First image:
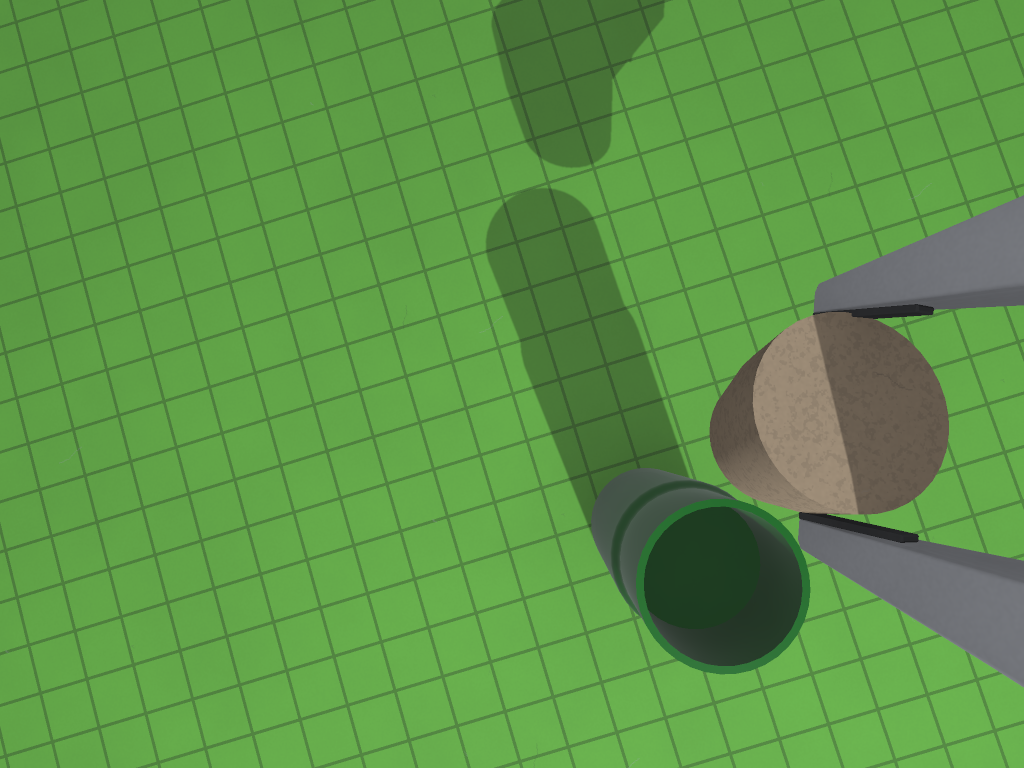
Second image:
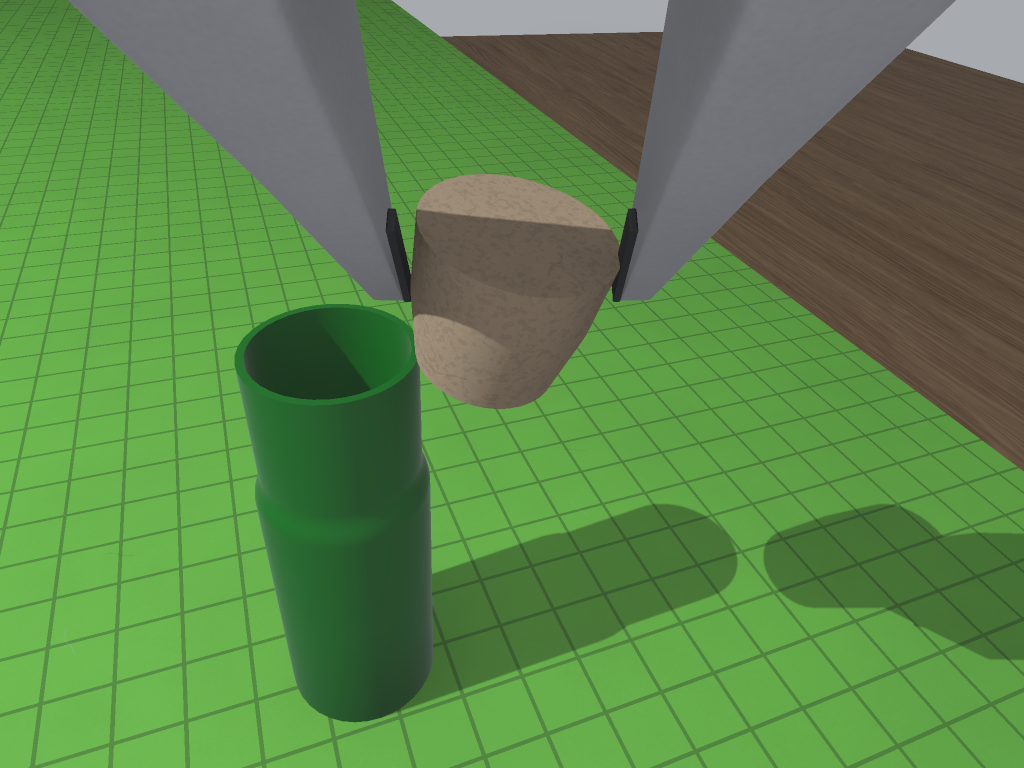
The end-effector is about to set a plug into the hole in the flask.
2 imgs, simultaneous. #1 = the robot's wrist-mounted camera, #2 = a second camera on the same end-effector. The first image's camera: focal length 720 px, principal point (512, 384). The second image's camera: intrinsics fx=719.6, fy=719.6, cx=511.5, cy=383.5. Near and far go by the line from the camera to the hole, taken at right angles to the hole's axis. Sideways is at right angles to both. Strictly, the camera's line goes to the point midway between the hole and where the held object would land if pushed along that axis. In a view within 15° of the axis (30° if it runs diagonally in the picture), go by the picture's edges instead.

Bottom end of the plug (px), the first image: (772, 437)
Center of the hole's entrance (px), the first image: (722, 585)
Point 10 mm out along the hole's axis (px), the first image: (736, 596)
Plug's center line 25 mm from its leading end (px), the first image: (843, 412)
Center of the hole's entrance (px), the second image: (329, 349)
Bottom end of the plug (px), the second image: (485, 356)
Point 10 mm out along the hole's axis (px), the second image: (323, 304)
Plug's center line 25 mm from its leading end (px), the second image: (517, 243)
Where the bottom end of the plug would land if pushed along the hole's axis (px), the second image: (484, 377)
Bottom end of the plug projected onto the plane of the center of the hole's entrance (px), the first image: (765, 437)
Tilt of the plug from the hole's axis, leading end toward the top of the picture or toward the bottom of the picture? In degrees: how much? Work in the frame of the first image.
Down, 12°
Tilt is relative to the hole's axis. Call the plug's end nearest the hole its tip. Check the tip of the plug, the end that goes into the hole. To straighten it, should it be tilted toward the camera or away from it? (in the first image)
Away from it
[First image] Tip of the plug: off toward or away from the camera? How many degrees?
Toward, 5°
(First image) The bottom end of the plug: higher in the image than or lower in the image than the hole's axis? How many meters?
Higher, 0.0310 m
